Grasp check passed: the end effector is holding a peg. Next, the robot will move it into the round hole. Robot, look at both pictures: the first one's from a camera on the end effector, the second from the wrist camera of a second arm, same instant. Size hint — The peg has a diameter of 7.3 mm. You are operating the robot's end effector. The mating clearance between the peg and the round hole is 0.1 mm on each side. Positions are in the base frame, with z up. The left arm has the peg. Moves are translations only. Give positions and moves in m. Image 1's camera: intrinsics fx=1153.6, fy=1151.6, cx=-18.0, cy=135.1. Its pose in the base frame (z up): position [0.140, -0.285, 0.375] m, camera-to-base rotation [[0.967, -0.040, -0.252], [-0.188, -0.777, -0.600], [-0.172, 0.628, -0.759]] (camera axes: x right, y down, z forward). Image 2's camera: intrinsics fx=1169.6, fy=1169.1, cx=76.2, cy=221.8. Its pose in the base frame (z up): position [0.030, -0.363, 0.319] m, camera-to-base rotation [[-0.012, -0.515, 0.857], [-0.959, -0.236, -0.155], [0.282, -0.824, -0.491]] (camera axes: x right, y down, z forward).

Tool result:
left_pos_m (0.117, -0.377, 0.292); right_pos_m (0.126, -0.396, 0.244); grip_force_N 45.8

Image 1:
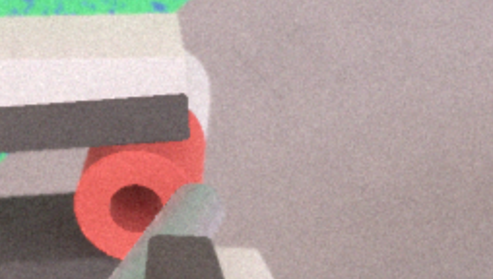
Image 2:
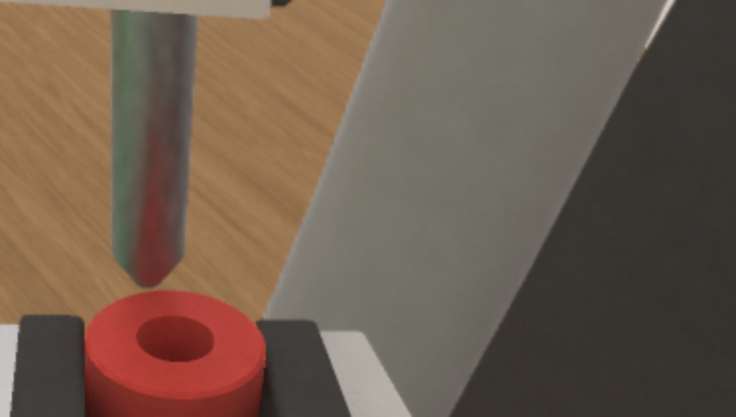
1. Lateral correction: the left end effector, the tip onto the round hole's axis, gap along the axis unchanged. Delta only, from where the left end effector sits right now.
(-0.010, -0.002, 0.001)
